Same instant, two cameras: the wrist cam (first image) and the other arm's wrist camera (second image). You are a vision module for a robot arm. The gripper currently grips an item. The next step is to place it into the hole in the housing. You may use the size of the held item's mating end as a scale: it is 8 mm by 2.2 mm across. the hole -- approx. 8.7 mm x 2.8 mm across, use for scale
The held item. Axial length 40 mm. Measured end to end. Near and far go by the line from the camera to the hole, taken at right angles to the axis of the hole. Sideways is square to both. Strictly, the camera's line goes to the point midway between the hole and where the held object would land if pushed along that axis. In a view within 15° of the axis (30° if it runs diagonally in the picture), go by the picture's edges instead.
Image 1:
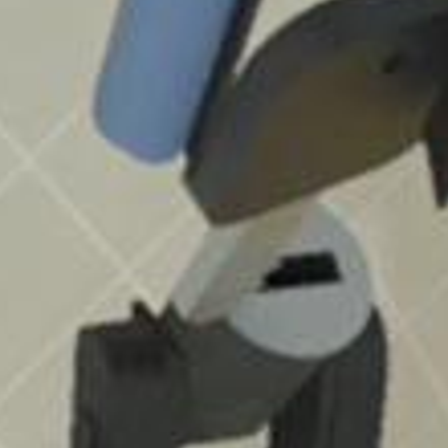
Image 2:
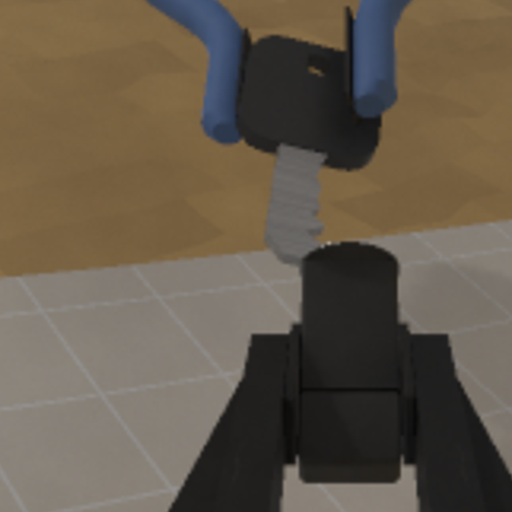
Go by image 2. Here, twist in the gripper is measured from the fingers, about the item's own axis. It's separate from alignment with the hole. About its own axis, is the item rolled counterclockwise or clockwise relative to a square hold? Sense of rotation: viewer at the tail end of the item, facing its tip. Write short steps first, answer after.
Across its tip, its midline runs from [282, 258] to [299, 262]
Square in the fingers, that would run from [282, 261] to [299, 259]
So it's rolled about 30° counterclockwise
Final answer: Counterclockwise
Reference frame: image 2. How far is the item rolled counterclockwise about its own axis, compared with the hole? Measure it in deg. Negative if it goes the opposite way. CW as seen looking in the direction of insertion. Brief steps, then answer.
Across its tip, its midline runs from [282, 258] to [299, 262]
Matched to the hole, that would run from [282, 259] to [300, 260]
So it's rolled about 15° counterclockwise
Final answer: 15
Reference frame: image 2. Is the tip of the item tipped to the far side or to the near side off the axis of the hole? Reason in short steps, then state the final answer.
Tip at [291, 260]
30 mm back along its center line: [311, 99]
If it were straight, that would be at [296, 91]
The difference has a component of 7.0 px to the far side
At about 4.32 px/mm, that's 7.0 / 4.32 = 1.6 mm
Its tail end leans asin(1.6 / 30) = 3° that way, so its tip points to the near side
Final answer: Near side
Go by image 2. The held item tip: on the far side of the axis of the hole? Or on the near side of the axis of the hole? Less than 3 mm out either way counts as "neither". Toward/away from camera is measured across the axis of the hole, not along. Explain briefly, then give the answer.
Image 2: tip at [291, 260], hole at [349, 270]
Image 1: tip at [204, 308], hole at [289, 272]
Let g be the gap along the axis, d the offset away from image 2's camera, and s the offset to the right in image 2
s ≈ -8.0 mm
In image 2 it looks 1.4 mm out along the axis: 0.84 g - 0.54 d - 0.01 s = 1.4
In image 1 it looks -6.1 mm out along the axis: 0.54 g + 0.52 d + 0.66 s = -6.1
Solving: g = 0.3 mm, d = -1.9 mm
Final answer: neither
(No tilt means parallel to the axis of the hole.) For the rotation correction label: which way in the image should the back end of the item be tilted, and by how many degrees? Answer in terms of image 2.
Left, 4°
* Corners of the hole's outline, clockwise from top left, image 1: [233, 262], [333, 250], [344, 282], [243, 295]
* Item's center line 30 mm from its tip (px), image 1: [357, 87]
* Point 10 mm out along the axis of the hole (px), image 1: [331, 214]
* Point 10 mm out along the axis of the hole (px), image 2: [349, 210]
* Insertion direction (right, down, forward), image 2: [0.00, 0.74, -0.68]
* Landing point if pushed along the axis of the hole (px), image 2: [291, 262]
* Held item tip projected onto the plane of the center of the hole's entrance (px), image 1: [203, 309]
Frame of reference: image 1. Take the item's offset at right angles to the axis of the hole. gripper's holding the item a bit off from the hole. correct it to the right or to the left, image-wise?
to the right
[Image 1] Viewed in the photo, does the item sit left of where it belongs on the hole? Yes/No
Yes
